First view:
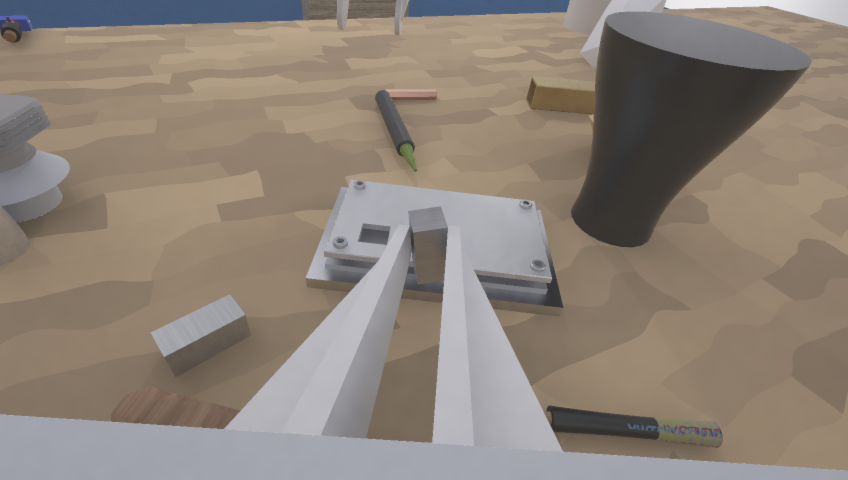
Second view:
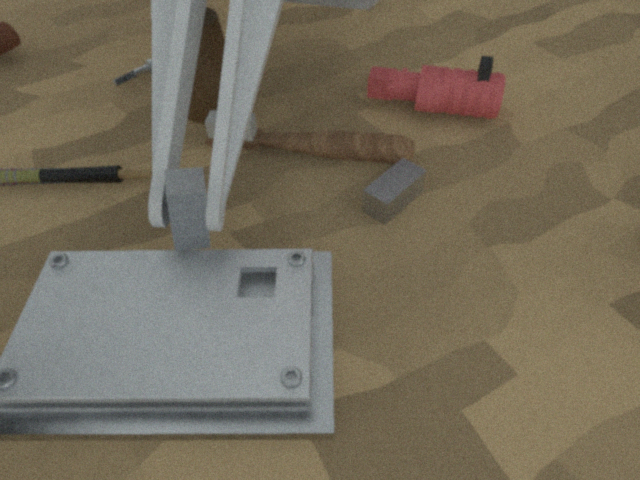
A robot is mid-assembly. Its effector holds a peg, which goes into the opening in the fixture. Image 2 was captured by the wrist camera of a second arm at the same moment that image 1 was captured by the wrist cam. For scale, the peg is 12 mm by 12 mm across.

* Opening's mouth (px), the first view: (374,233)
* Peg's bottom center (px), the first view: (430,270)
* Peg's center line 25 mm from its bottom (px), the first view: (427,222)
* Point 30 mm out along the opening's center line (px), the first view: (375,174)
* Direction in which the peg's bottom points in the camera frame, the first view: [0.05, 0.74, 0.67]
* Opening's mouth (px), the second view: (257,281)
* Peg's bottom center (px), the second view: (191,236)
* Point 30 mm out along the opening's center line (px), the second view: (244,219)
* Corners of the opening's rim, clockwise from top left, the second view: (240,267), (277,266), (274,297), (236,297)
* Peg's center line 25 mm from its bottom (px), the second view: (185,184)
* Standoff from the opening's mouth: 1.0 mm
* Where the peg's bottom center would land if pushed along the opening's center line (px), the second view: (192,238)
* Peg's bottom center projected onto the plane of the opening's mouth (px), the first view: (429,272)

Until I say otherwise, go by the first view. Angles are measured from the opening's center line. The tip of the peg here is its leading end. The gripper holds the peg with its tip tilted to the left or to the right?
The tip is tilted to the right.

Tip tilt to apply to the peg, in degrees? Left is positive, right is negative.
+8°

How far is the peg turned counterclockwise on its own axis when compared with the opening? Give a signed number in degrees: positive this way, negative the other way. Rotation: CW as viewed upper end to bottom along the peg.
+14

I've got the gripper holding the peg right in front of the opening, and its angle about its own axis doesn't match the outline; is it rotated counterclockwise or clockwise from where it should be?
It's rotated 14° counterclockwise from where it should be.

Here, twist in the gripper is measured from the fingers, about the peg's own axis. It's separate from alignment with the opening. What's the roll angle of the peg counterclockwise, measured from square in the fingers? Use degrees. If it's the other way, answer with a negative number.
+14

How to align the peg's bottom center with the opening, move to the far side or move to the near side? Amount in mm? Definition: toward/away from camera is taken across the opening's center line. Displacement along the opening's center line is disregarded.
Far side, 20.7 mm

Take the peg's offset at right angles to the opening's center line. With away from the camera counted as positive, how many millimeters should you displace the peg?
20.7 mm

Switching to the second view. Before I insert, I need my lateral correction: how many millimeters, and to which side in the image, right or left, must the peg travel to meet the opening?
17.2 mm, right

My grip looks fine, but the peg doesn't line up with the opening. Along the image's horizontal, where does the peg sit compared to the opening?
To the left of it.

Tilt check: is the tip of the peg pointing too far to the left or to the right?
left

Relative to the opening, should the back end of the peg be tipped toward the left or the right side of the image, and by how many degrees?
Toward the left side, 8 degrees

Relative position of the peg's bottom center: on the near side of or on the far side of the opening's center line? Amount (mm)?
Far side, 26.5 mm
